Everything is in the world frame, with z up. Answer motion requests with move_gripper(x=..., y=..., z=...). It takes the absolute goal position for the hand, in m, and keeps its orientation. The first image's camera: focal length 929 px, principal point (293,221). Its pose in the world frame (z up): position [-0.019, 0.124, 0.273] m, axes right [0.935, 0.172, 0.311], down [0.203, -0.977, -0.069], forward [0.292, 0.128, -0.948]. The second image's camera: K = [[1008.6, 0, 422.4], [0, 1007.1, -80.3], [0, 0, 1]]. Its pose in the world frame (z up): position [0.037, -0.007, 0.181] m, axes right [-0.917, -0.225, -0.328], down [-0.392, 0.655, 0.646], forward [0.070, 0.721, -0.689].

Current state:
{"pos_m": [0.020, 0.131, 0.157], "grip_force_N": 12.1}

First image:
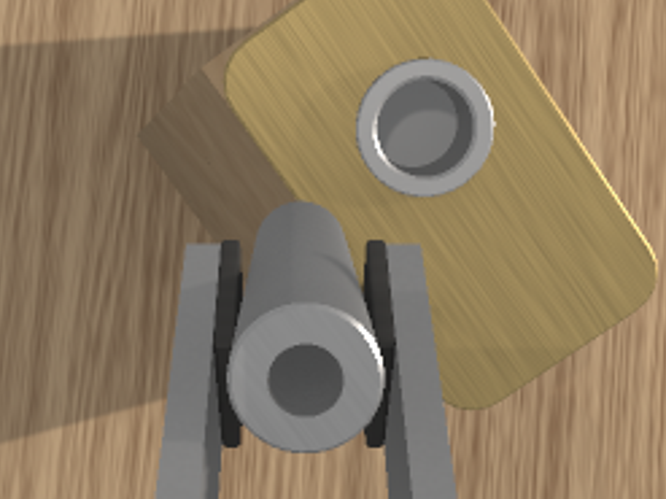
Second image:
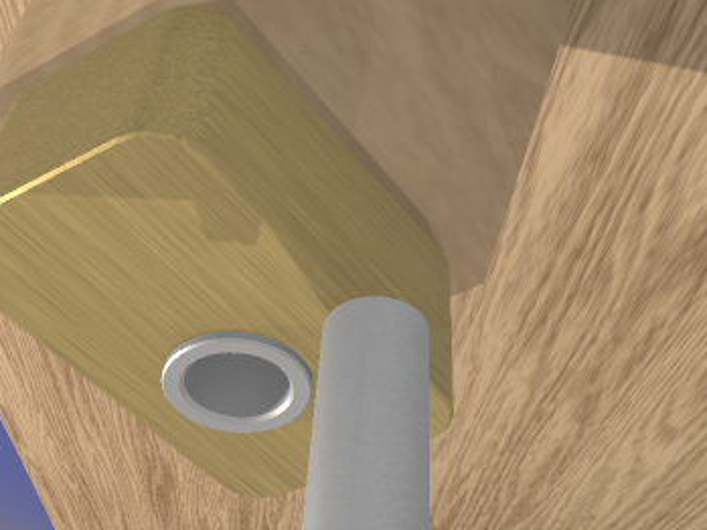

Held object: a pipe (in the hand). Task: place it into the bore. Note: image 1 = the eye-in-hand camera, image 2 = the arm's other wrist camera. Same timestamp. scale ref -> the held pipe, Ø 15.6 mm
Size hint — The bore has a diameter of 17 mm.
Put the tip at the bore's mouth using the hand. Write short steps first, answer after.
Now at [0.020, 0.131, 0.157]
Move by [0.016, 0.024, 0.008]
x: 0.020 + 0.016 = 0.036
y: 0.131 + 0.024 = 0.155
z: 0.157 + 0.008 = 0.165
So: move_gripper(x=0.036, y=0.155, z=0.165)
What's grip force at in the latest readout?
12.1 N
